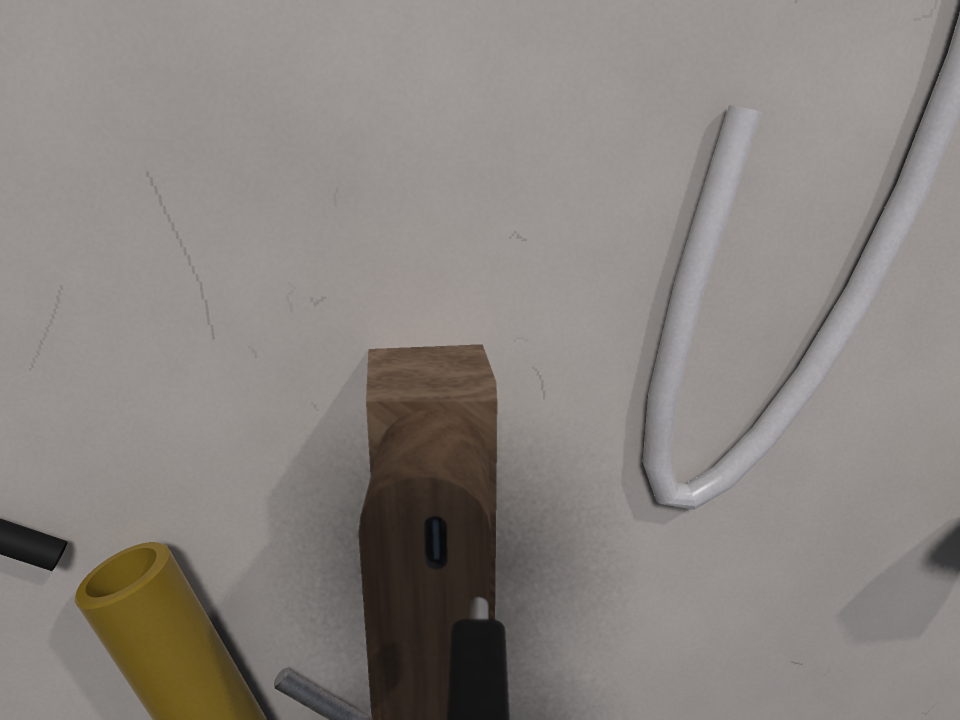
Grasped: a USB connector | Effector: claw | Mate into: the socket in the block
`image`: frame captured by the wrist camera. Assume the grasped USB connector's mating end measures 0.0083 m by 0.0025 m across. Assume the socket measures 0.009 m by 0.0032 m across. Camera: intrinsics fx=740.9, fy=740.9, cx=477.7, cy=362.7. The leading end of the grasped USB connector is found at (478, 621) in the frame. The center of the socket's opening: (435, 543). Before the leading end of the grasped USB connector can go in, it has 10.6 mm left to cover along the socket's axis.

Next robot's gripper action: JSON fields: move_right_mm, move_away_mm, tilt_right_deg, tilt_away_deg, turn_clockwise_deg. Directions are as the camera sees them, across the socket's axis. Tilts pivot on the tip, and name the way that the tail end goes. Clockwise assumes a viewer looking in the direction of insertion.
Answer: {"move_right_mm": -6.3, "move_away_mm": -4.5, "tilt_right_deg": 0, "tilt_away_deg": 0, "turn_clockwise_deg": 0}

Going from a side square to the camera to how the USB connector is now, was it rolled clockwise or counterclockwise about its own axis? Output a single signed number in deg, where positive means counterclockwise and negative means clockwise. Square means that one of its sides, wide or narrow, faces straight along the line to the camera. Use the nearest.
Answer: 0.0

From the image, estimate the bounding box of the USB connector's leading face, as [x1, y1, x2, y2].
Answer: [468, 596, 487, 646]

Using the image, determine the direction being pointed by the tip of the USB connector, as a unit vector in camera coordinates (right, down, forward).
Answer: [0.00, -0.37, 0.93]

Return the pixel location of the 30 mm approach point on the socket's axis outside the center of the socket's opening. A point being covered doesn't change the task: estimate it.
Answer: (420, 714)

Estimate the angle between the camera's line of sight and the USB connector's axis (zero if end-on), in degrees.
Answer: 40.9

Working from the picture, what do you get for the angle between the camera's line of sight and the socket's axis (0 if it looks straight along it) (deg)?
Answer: 35.5

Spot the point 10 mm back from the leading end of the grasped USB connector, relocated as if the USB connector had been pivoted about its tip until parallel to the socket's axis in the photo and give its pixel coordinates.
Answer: (478, 680)

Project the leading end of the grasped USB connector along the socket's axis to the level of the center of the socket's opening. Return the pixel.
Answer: (478, 571)

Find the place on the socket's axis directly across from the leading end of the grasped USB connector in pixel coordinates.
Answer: (431, 592)
